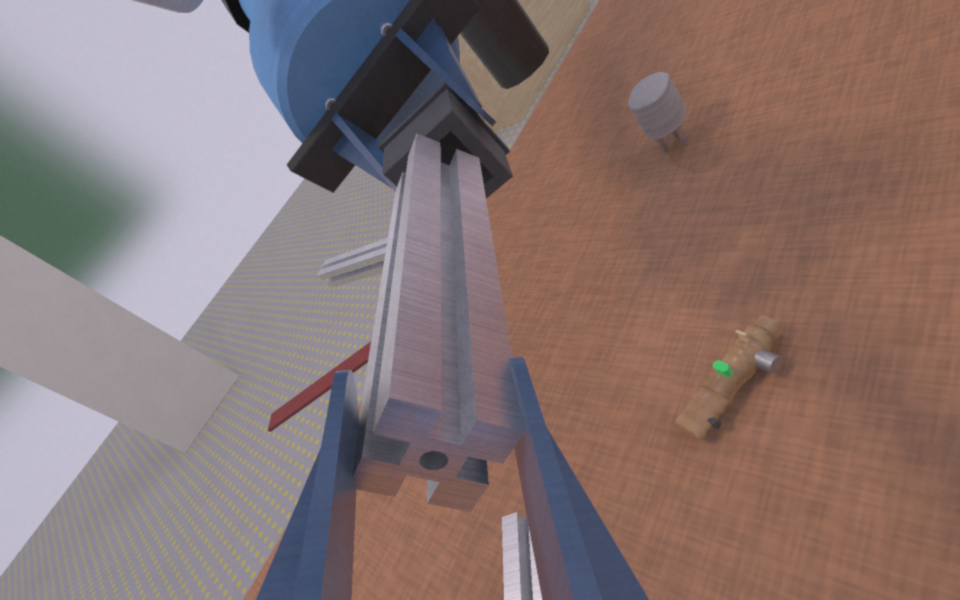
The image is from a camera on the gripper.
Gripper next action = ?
Tilt the held part's tail end 2° right and 3° to the far side, pivoting on its tip. Turn it 26° clockwise, as seen from its tail end. Shift the held part 4 mm right and 5 mm to the far side. Then push it straight in.
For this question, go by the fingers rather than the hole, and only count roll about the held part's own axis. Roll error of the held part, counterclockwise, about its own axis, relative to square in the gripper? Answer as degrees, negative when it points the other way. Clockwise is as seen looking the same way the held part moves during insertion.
-23
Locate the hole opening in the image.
x=448, y=175
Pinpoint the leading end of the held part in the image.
x=436, y=175
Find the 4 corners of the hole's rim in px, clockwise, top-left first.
x=402, y=174, x=450, y=130, x=494, y=176, x=447, y=216
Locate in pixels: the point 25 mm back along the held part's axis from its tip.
x=436, y=211
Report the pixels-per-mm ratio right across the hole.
3.0
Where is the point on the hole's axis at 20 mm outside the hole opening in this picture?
x=452, y=204
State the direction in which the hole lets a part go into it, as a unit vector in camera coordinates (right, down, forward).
[-0.11, -0.62, 0.78]
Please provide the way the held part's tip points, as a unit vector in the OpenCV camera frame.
[-0.06, -0.57, 0.82]
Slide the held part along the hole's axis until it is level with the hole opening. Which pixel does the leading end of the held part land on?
x=435, y=161
